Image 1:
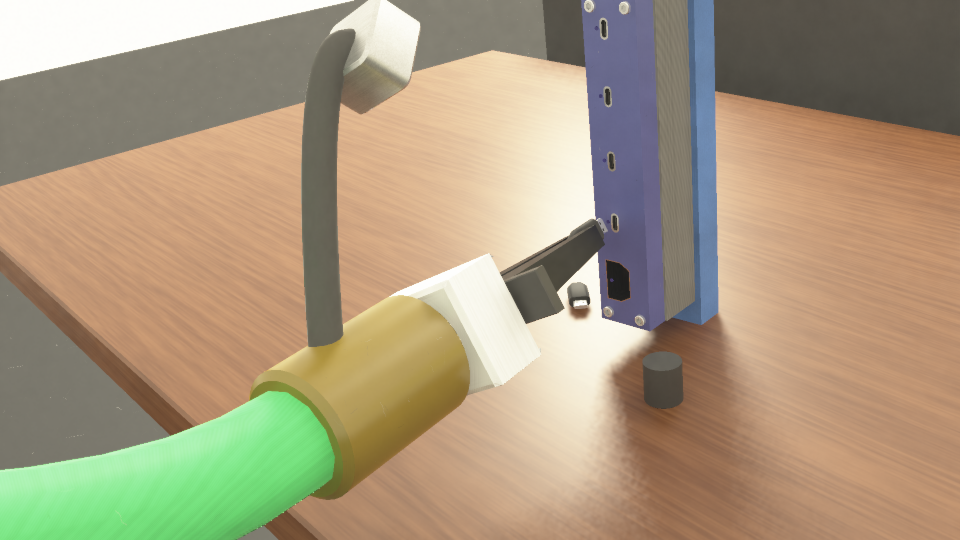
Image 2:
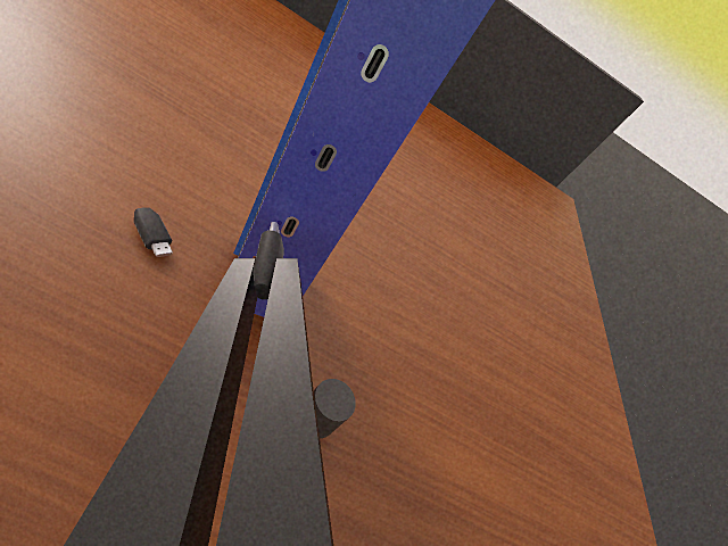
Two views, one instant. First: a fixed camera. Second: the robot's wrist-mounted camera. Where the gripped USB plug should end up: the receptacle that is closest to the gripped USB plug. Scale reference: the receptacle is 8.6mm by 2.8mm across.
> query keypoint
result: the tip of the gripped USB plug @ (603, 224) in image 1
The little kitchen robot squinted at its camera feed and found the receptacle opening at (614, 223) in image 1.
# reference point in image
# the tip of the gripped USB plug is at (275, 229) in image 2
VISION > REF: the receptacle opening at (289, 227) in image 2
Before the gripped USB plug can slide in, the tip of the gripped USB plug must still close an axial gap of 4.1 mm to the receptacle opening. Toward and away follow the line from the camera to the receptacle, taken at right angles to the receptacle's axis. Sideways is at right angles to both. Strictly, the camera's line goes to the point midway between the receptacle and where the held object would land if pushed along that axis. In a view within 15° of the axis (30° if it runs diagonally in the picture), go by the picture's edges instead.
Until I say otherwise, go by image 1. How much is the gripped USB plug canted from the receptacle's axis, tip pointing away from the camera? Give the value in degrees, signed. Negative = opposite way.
4

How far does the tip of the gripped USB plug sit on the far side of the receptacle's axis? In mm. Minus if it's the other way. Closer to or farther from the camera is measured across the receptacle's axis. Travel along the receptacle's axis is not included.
4.1

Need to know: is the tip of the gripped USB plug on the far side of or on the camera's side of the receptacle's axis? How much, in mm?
4.1 mm to the far side

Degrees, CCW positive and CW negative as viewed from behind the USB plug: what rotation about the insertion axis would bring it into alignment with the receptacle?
-27°

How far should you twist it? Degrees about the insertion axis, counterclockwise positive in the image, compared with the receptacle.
-27

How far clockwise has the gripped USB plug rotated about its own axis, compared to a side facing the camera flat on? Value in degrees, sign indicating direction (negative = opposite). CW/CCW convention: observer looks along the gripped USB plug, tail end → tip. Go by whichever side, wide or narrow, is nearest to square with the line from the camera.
10

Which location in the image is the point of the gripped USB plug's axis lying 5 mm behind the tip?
(598, 228)

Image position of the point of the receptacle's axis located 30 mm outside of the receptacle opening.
(580, 243)

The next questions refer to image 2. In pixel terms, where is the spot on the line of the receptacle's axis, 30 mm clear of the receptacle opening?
(271, 284)

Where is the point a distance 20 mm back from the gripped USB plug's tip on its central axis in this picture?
(267, 269)

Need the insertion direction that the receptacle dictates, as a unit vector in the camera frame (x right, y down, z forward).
[0.08, -0.70, 0.70]

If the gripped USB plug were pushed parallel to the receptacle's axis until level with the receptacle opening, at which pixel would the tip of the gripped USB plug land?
(278, 222)

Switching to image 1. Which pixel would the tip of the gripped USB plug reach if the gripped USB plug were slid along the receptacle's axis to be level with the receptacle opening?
(607, 222)
